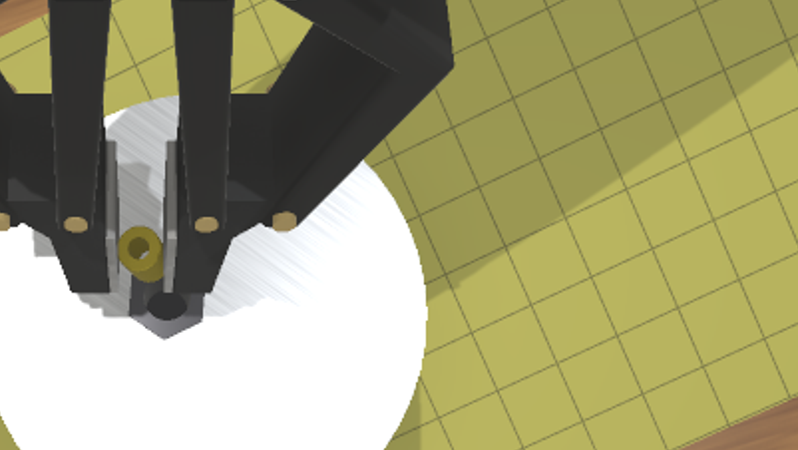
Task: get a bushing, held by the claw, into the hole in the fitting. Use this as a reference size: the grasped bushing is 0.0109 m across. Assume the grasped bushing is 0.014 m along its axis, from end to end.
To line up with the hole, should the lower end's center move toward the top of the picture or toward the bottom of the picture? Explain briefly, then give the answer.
Lower end at (149, 261), hole at (167, 296)
Gap along the axis ≈ 9.6 mm
Pushed straight in, it lands at (150, 268)
Its miss has a component of 27.8 px toward the top of the picture
Scale that way ≈ 3.67 px/mm
Offset = 27.8 / 3.67 = 7.6 mm
Final answer: down
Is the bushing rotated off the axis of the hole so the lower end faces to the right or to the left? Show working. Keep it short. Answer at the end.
Lower end at (149, 261)
10 mm back along its center line: (142, 252)
If it were straight, that would be at (148, 252)
The difference has a component of 6.8 px to the left
At about 4.04 px/mm, that's 6.8 / 4.04 = 1.7 mm
Its tail end leans asin(1.7 / 10) = 10° that way, so its lower end points to the right
Final answer: right
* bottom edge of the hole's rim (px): (167, 320)
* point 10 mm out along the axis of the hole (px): (167, 290)
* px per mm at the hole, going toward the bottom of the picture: 3.7
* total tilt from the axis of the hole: 10°
